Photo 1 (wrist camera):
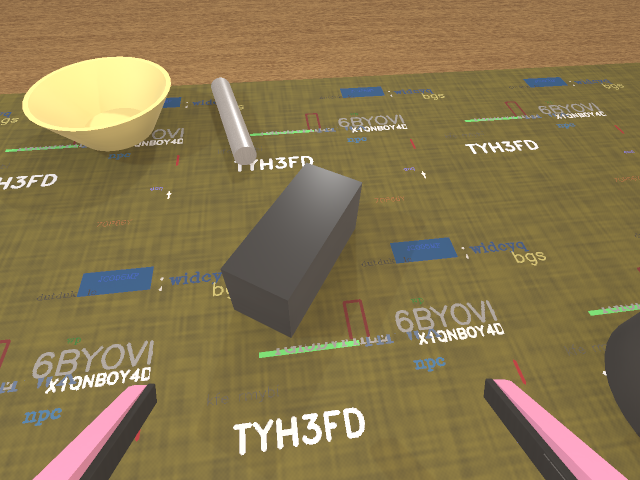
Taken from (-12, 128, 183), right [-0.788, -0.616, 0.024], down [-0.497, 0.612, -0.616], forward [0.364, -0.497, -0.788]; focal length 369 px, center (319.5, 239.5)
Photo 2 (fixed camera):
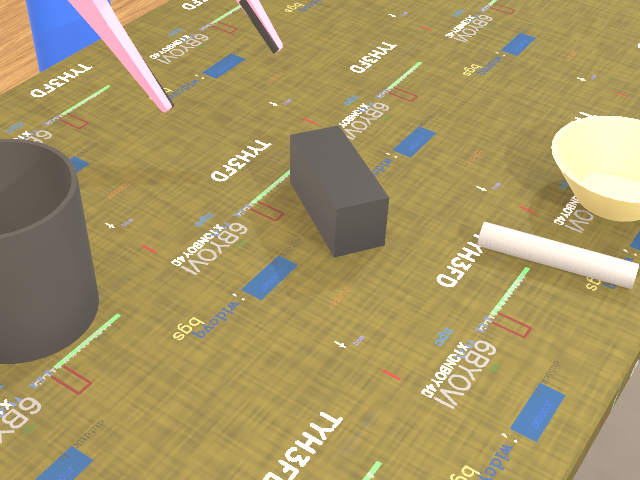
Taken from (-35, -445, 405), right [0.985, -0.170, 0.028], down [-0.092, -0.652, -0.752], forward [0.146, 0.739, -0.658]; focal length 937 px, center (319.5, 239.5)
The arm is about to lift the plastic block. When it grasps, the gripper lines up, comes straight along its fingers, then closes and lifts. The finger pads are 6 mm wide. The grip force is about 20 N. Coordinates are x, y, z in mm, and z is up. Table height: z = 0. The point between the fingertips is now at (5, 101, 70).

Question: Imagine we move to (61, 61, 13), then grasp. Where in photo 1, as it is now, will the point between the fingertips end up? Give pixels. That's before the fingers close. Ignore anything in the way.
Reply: (282, 291)

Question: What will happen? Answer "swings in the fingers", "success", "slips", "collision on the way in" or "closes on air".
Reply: success
